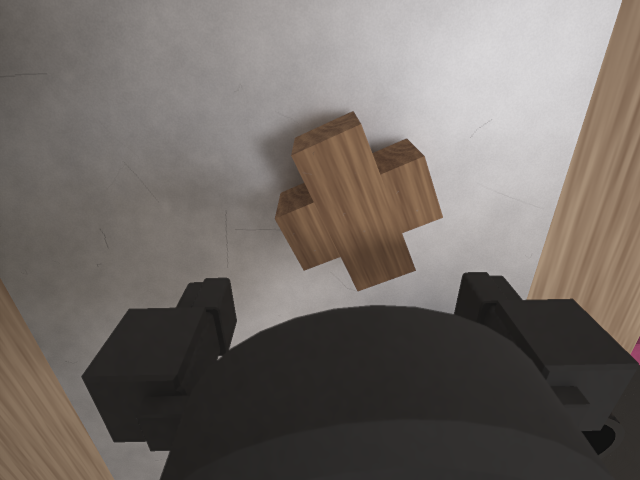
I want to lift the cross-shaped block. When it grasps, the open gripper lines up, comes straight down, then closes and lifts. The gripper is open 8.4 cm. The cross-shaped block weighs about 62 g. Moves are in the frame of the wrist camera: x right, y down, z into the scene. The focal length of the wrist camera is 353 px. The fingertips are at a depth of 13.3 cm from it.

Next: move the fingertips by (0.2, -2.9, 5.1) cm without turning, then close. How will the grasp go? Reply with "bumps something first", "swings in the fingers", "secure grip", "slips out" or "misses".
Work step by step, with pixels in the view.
Open fingertips: (261, 227) and (423, 223)
Their height above the table: 0.6 cm
Way in: clear.
The fingers overlap it by 2.5 cm from their tips.
Width at the pads: 6.0 cm
Once gripped, the pads press on it about 20° from head-on.
Weight: about 62 g
Center of mass: (355, 204), 1.7 cm horizontally from the middle of where it's gripped
The pads can hold that.
Answer: secure grip
